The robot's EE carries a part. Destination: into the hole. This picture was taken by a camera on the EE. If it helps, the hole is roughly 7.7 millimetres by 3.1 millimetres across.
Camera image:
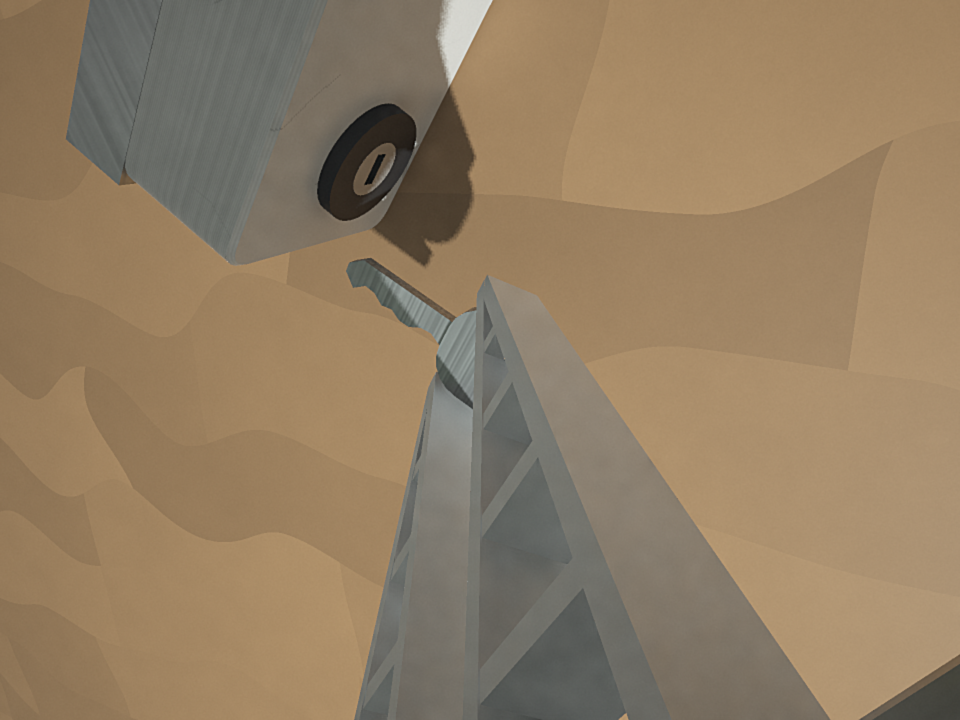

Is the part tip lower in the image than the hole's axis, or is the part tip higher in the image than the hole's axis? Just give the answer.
Lower
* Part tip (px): (351, 265)
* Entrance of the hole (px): (374, 169)
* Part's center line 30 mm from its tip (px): (462, 343)
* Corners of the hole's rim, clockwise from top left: (377, 154), (386, 153), (371, 183), (363, 185)
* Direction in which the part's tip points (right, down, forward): [-0.81, -0.57, 0.17]
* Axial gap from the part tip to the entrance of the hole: 9.6 mm
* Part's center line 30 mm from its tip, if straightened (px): (456, 353)
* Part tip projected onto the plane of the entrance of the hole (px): (318, 238)
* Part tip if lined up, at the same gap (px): (407, 195)
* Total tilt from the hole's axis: 5°
